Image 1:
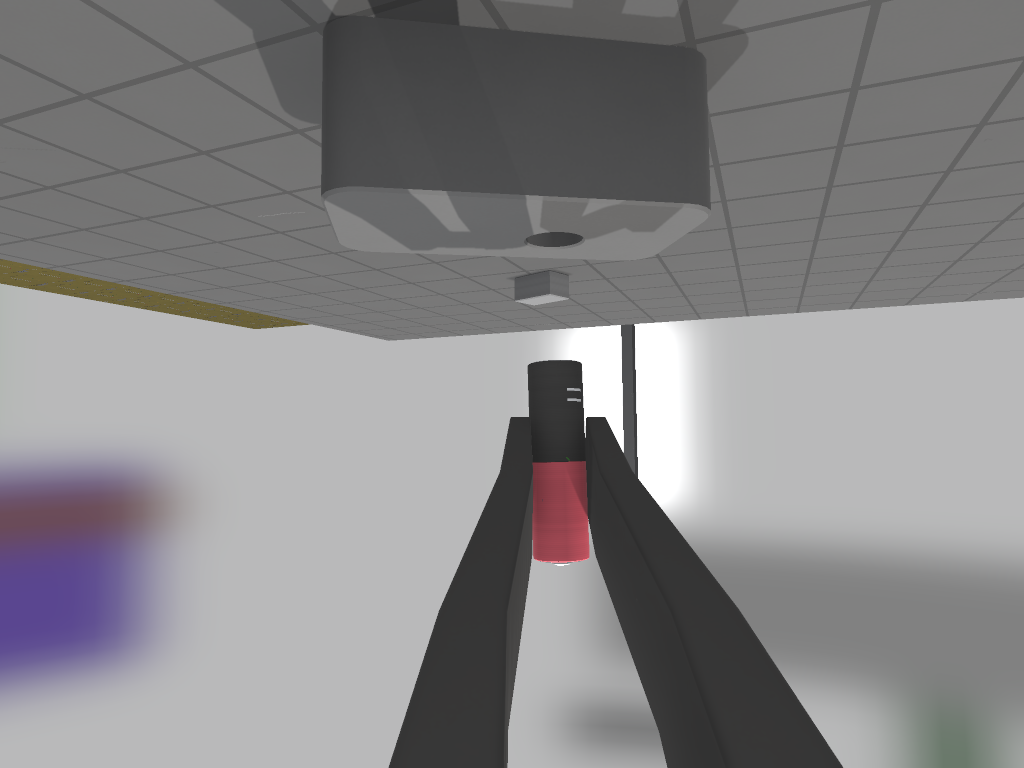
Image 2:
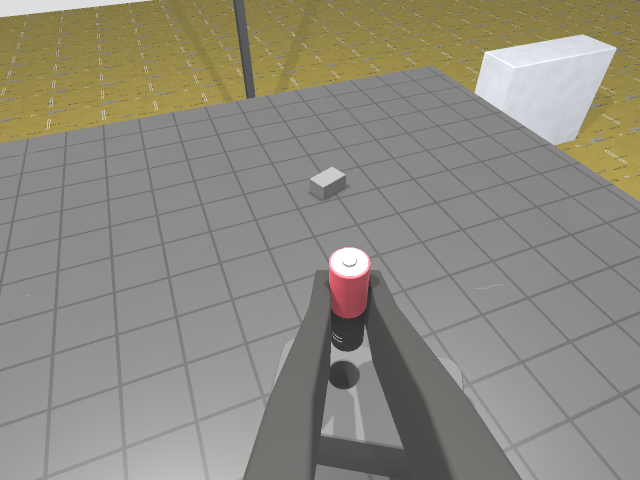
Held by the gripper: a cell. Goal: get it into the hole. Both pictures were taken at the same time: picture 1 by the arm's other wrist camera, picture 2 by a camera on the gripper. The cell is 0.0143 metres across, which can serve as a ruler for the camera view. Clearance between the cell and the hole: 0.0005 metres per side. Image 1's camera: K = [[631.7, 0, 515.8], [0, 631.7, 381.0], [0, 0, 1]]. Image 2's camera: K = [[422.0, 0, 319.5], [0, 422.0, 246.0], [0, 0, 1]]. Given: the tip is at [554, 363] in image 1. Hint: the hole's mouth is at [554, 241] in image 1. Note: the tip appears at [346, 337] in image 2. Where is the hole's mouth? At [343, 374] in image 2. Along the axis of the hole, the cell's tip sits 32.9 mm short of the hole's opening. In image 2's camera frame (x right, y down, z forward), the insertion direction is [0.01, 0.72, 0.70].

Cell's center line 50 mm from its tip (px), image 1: [561, 558]
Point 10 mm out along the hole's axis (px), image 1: [554, 278]
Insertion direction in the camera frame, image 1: [-0.01, -1.00, 0.07]
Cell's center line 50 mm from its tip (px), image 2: [349, 261]
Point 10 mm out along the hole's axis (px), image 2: [344, 363]
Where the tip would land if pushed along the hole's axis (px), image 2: [344, 375]
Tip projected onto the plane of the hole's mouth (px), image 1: [552, 240]
